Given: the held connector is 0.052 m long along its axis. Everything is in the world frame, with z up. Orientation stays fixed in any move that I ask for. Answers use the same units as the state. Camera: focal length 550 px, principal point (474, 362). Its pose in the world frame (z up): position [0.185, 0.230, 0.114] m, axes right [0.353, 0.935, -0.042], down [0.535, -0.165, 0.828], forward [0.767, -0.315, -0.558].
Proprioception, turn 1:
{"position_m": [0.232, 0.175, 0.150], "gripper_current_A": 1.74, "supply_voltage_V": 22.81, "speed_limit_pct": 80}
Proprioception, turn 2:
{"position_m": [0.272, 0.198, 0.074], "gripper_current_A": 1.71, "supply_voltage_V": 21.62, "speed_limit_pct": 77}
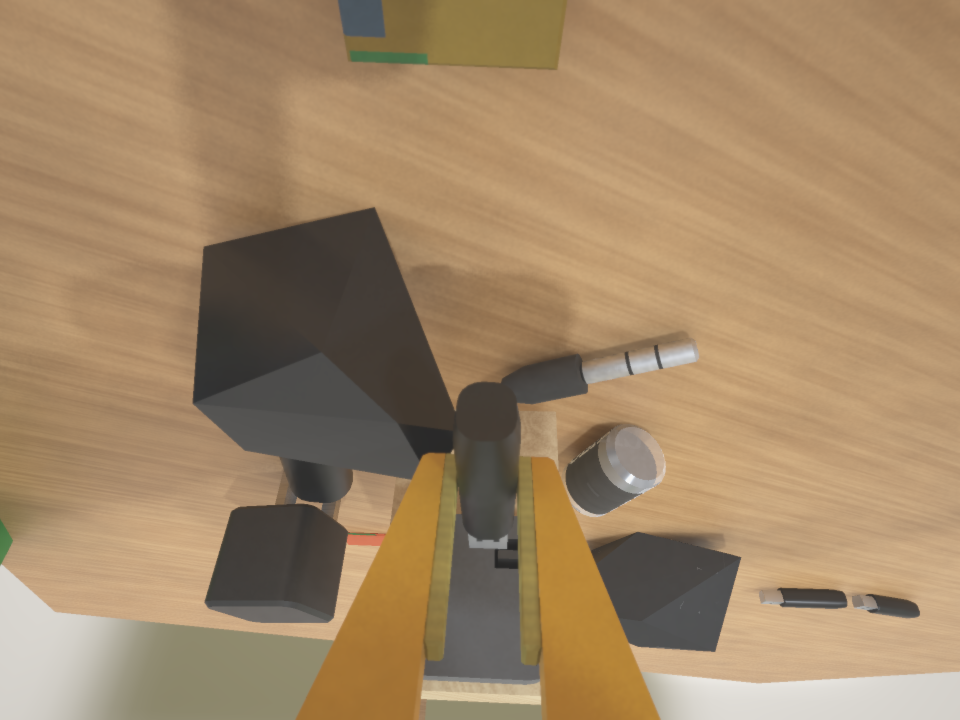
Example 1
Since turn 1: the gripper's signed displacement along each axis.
[0.040, 0.023, -0.076]

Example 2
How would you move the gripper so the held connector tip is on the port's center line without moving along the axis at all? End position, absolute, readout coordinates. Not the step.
[0.274, 0.203, 0.072]
